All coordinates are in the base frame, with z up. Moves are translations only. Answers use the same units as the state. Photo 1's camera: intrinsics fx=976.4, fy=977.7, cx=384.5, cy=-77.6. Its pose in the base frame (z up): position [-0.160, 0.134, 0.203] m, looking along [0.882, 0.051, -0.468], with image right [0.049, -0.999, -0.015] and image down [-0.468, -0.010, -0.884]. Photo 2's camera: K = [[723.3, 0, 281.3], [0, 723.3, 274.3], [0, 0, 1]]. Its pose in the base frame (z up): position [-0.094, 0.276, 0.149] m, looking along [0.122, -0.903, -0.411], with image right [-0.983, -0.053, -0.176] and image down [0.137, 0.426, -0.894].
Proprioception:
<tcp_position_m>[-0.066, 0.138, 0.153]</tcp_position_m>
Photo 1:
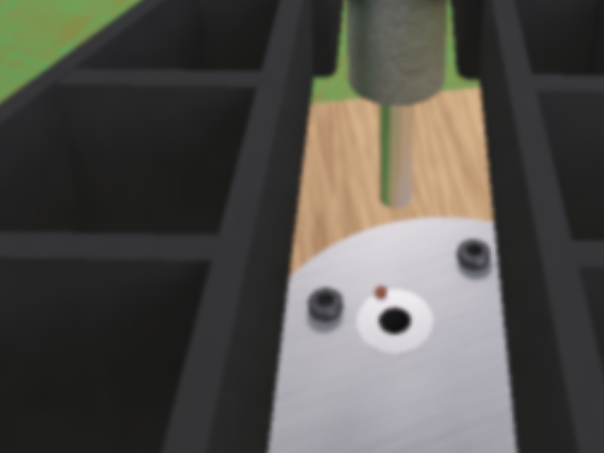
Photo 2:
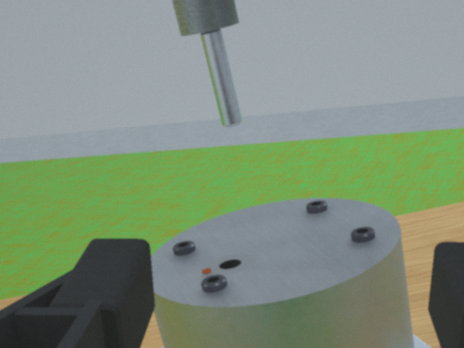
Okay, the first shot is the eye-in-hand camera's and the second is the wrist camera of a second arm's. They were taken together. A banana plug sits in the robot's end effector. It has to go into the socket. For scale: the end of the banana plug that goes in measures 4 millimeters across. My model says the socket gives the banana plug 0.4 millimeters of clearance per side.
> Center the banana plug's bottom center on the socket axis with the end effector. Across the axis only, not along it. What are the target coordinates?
[-0.060, 0.139, 0.153]
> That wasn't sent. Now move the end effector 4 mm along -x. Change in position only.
[-0.004, 0.000, 0.000]
